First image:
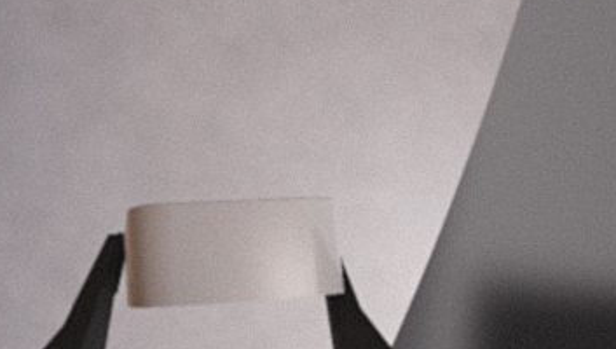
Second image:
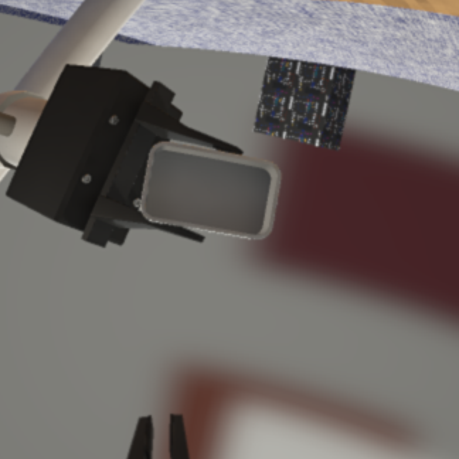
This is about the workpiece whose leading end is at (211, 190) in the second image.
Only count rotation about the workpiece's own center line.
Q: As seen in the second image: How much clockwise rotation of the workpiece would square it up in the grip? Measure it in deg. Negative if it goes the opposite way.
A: 14
